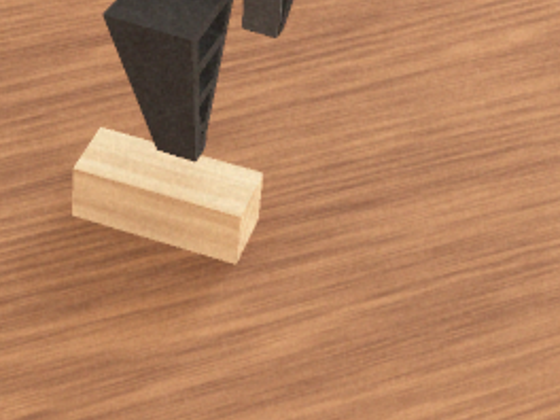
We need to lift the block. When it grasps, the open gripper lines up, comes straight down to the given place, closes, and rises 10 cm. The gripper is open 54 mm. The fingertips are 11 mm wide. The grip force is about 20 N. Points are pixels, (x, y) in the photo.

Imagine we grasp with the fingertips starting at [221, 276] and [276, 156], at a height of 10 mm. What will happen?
It's held firmly, and lifts cleanly.
